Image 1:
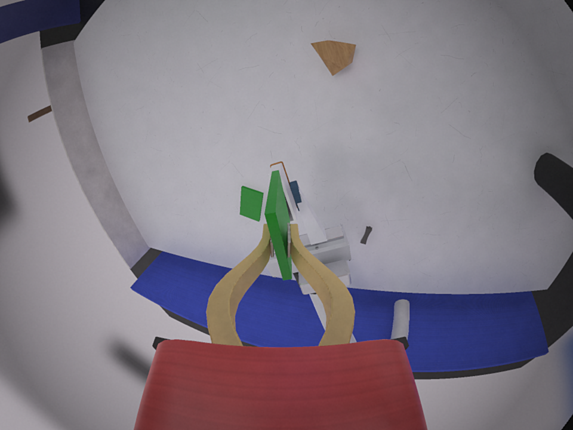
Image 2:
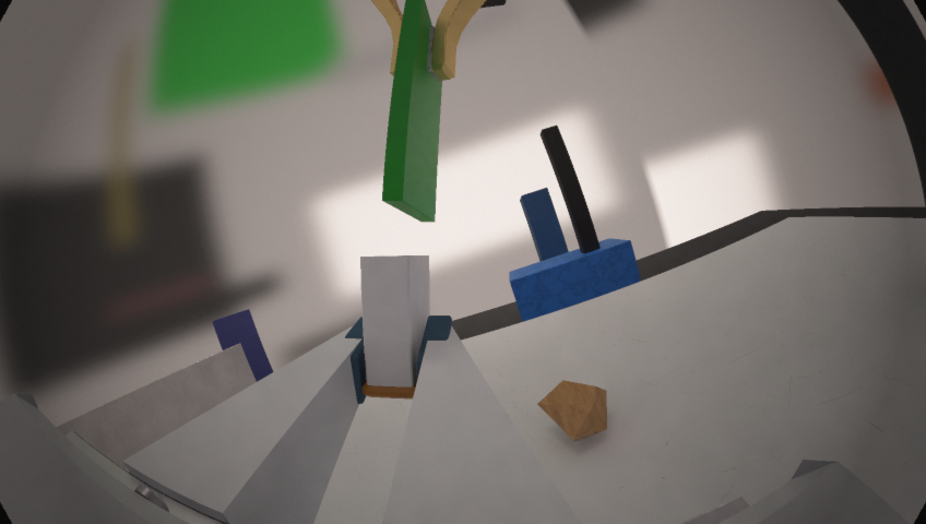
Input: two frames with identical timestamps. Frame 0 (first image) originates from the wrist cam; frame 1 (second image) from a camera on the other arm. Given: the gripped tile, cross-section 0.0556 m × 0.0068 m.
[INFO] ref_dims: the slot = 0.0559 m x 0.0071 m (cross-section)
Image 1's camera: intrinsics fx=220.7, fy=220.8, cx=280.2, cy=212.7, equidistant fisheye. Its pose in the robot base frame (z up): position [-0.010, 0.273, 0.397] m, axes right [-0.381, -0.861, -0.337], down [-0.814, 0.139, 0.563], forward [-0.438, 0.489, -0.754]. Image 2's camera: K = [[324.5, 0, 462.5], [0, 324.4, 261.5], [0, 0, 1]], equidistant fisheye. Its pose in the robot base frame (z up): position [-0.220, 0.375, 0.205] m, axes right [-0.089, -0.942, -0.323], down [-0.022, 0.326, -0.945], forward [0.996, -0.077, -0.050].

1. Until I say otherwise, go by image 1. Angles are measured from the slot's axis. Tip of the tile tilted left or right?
Left
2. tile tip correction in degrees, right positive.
2
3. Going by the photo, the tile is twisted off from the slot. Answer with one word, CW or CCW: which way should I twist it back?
CCW
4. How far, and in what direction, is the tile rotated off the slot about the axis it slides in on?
6 degrees clockwise
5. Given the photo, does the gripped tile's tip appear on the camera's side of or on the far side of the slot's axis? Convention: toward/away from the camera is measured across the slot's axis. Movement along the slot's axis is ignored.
Camera's side
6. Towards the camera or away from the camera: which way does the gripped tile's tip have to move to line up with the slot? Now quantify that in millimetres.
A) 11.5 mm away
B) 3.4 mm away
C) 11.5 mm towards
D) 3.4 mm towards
A
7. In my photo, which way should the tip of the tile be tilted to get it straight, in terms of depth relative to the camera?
Toward the camera
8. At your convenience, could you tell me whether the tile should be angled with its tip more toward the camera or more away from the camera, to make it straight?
Toward
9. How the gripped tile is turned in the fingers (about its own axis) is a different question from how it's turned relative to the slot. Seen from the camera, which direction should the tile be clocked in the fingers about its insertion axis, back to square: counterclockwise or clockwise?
clockwise
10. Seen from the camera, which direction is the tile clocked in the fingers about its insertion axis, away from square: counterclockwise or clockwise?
counterclockwise
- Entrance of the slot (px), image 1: (283, 200)
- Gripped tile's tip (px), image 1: (281, 196)
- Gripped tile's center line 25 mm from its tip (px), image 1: (281, 207)
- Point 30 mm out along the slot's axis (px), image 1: (282, 213)
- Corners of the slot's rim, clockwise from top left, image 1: (271, 177), (278, 176), (293, 220), (287, 222)
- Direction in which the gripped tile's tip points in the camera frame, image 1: [0.02, -0.46, 0.89]
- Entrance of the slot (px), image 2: (403, 255)
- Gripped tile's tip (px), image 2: (413, 213)
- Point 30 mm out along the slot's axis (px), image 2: (403, 172)
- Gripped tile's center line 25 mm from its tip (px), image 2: (417, 153)
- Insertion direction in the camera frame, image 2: [0.01, 1.00, 0.02]
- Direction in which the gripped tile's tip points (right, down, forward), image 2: [-0.03, 1.00, 0.00]
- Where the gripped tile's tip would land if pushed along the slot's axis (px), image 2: (413, 255)
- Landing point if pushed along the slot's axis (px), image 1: (282, 190)
